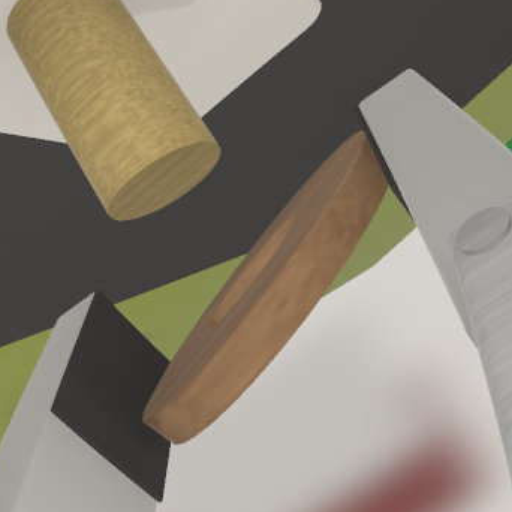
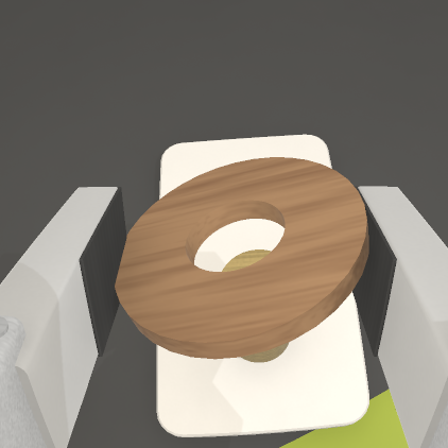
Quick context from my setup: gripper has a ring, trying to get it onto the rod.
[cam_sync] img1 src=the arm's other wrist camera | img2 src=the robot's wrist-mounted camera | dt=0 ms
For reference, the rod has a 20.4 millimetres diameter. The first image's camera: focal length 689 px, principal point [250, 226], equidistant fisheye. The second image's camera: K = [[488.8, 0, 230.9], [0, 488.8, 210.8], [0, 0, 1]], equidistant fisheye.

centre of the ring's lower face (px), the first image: [250, 273]
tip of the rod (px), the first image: [165, 182]
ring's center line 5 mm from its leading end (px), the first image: [276, 293]
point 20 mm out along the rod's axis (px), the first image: [233, 289]
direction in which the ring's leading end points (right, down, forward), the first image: [-0.79, -0.61, -0.06]
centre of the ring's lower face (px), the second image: [241, 252]
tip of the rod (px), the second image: [259, 286]
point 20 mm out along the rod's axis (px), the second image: [258, 250]
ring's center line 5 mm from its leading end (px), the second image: [234, 234]
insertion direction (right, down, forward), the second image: [0.05, 0.51, 0.86]
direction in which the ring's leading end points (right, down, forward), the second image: [0.29, 0.76, 0.59]
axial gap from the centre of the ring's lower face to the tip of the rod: 19.5 mm
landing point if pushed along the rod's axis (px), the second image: [244, 286]
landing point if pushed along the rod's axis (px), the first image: [182, 168]
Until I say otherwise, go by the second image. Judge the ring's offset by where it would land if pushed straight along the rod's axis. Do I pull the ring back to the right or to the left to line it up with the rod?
right
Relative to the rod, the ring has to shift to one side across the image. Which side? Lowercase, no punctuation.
right
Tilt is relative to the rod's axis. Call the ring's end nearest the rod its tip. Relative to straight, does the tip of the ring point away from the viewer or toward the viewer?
toward
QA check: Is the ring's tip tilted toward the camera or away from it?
The tip is tilted 21° toward the camera.
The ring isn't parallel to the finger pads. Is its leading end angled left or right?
right
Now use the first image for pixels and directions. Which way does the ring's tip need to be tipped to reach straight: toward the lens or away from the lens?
Away from the lens, by 15°.
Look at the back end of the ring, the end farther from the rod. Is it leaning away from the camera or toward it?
Away
